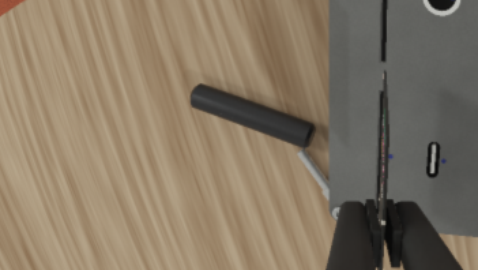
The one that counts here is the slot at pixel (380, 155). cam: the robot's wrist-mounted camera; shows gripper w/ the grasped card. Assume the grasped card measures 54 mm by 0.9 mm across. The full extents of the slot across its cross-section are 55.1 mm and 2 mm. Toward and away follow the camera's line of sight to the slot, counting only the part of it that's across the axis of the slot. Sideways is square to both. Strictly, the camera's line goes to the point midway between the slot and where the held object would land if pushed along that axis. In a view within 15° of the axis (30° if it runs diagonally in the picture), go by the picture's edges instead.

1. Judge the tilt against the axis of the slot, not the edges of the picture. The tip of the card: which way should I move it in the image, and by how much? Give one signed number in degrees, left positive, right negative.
-7°
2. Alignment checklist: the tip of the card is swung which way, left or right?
left
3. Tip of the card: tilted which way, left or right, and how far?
7° to the left
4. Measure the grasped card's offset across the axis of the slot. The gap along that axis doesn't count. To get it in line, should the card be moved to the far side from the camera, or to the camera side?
To the far side from the camera, 13 mm.
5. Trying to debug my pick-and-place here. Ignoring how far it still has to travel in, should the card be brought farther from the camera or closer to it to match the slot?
Farther
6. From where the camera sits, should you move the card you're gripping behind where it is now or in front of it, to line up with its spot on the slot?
Behind
